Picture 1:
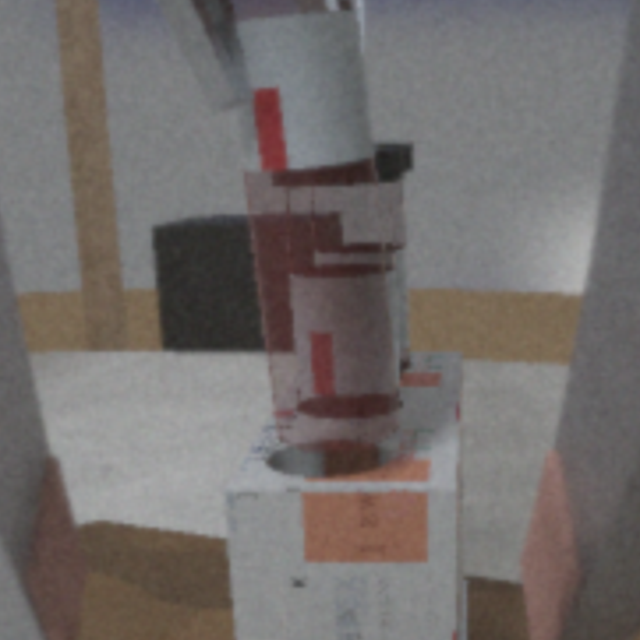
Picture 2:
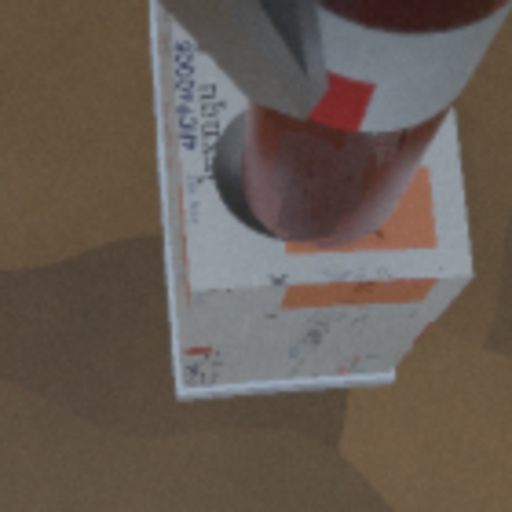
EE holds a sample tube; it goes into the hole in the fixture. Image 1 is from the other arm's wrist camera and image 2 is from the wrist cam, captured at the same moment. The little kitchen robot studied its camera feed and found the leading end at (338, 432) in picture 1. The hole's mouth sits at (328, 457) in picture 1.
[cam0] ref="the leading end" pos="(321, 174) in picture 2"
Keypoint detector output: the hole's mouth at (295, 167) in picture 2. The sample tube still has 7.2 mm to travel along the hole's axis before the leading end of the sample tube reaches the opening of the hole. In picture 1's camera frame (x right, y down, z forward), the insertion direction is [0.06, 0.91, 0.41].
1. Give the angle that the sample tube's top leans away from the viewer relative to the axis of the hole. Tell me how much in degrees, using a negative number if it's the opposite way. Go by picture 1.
-4
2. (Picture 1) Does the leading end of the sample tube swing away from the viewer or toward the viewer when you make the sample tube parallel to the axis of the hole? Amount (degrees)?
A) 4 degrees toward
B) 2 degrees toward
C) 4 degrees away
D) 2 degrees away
A
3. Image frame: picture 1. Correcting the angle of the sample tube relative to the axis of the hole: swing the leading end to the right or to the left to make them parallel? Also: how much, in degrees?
Left, 3 degrees
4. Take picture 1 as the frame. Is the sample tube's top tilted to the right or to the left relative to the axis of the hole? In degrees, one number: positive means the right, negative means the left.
-3
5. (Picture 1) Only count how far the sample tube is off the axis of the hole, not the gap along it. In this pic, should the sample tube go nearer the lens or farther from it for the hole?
Farther
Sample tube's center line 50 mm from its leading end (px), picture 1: (313, 207)
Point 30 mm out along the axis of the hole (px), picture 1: (321, 327)
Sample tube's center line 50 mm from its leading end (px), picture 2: (357, 63)
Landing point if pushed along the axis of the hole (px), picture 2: (316, 189)
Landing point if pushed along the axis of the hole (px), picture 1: (340, 463)
